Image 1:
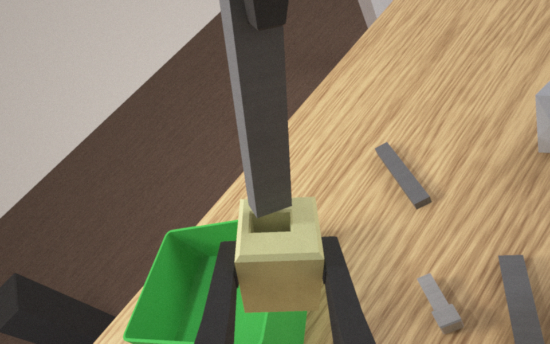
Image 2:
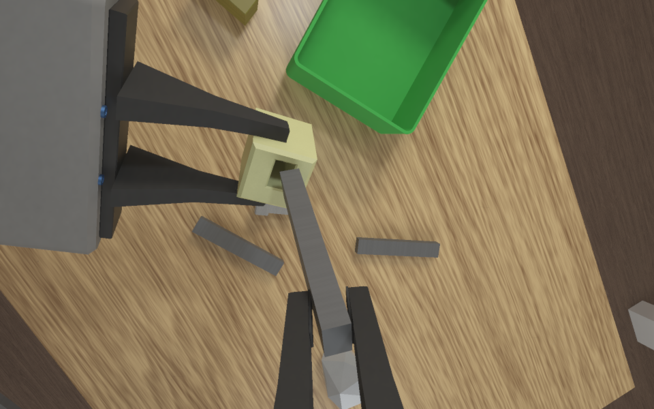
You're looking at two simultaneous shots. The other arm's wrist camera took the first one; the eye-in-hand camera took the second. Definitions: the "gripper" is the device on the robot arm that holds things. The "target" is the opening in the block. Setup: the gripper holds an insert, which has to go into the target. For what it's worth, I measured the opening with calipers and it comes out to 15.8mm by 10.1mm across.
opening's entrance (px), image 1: (270, 220)
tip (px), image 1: (270, 205)
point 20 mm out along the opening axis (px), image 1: (268, 184)
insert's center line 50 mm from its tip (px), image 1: (258, 84)
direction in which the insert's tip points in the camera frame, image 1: [0.06, 0.82, 0.56]
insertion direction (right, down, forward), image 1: [0.03, 0.75, 0.66]
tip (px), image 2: (291, 182)
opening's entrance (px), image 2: (281, 176)
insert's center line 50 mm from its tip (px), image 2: (312, 254)
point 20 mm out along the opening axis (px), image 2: (281, 200)
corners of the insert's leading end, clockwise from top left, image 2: (279, 171), (299, 168), (302, 193), (283, 197)
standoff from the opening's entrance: 3.6 mm
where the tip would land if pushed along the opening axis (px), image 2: (291, 178)
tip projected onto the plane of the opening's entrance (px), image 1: (270, 211)
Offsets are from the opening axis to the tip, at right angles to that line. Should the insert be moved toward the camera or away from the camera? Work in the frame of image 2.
toward the camera
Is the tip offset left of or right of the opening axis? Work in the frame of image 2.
right
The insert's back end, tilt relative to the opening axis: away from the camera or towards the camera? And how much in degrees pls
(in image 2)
away, 1 degree
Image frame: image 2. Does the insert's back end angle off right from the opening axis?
yes
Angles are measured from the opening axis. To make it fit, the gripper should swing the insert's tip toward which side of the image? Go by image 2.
Right
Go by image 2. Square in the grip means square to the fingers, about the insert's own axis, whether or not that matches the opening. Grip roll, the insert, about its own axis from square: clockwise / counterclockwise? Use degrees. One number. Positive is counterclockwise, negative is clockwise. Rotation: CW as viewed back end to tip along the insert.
0
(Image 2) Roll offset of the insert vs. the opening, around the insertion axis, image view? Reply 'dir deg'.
ccw 24
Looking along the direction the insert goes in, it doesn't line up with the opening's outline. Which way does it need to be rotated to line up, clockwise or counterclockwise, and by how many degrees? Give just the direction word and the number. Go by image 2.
clockwise 24
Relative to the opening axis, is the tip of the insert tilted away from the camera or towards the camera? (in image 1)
towards
